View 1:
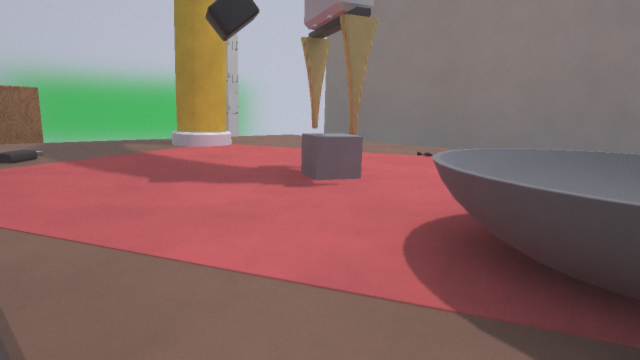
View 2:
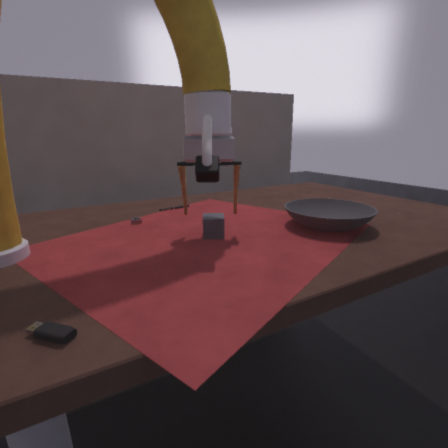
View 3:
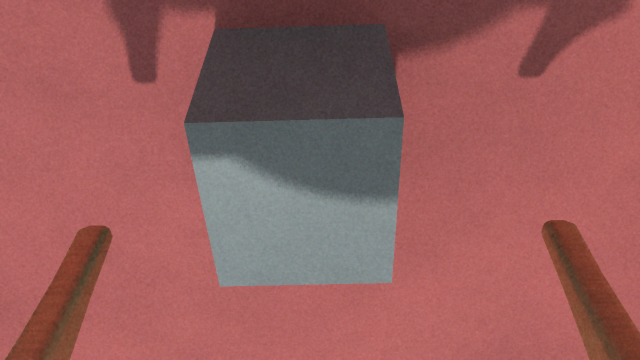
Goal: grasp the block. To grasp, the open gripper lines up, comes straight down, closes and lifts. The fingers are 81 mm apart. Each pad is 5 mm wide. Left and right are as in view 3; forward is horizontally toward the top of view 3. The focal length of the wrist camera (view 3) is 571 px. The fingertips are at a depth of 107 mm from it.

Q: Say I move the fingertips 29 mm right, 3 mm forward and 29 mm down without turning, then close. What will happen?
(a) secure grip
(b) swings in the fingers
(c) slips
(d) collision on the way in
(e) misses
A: d

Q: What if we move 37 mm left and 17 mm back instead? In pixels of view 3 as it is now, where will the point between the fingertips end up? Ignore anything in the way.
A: (148, 289)
